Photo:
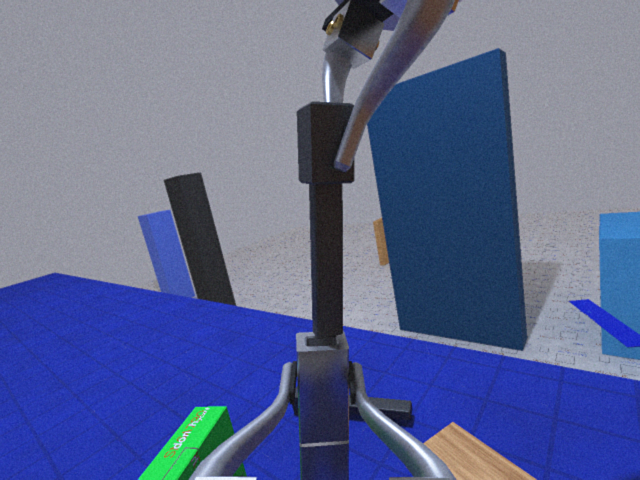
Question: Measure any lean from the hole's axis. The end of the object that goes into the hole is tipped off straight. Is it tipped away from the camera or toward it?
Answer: away

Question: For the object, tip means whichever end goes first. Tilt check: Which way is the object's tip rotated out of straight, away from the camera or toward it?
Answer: The tip is rotated 2° away from the camera.

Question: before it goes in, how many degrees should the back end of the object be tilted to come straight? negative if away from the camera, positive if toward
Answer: -2°

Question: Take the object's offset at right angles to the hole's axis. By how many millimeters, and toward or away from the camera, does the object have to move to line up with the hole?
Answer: 3.4 mm toward the camera.

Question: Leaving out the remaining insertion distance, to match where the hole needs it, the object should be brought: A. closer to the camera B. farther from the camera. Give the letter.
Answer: A

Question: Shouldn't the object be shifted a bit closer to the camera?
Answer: Yes

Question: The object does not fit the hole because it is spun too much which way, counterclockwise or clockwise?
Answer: counterclockwise

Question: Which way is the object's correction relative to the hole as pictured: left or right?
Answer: Left

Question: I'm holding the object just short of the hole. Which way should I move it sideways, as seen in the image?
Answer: Left.

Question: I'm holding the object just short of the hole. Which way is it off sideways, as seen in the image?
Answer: Right.
